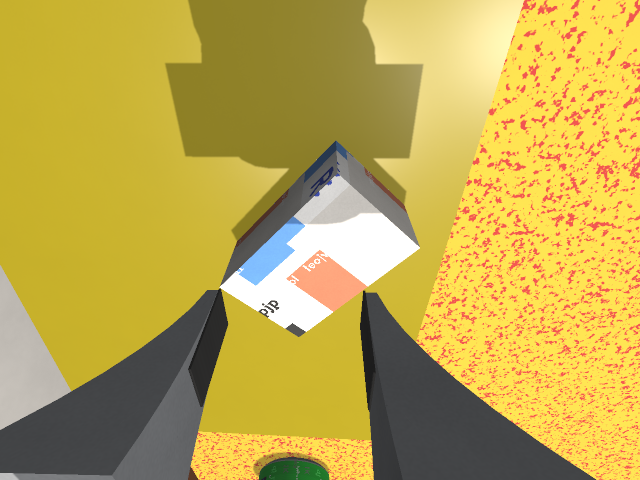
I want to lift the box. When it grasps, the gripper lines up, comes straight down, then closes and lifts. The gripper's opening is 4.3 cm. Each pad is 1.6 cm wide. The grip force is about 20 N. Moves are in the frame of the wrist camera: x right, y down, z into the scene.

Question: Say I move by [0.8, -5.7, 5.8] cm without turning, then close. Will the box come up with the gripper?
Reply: No

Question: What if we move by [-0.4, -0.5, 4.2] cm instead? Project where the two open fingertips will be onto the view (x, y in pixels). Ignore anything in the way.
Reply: [242, 277] and [341, 278]

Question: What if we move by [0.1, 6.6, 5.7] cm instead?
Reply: [259, 423] and [349, 425]
